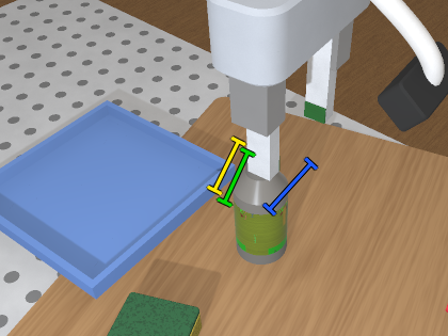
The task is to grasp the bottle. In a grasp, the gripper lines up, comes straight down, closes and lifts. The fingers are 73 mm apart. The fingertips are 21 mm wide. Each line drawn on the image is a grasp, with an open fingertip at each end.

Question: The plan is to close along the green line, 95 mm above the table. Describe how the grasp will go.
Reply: It slips out of the fingers as they lift.
